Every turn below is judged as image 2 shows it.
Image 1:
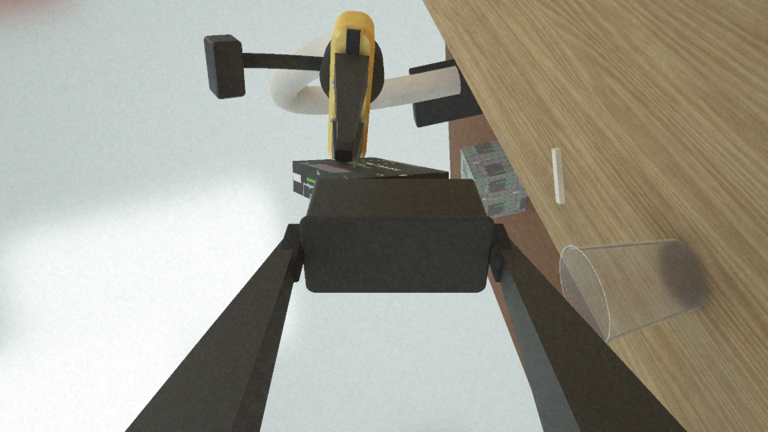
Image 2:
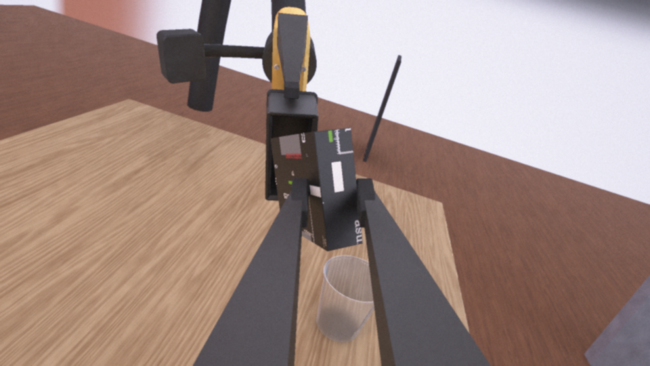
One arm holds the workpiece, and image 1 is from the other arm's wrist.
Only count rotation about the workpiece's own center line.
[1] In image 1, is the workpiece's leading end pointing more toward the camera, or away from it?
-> Toward

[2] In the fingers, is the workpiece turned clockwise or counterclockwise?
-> Counterclockwise

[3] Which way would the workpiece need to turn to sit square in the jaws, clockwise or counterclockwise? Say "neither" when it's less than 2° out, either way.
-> Clockwise
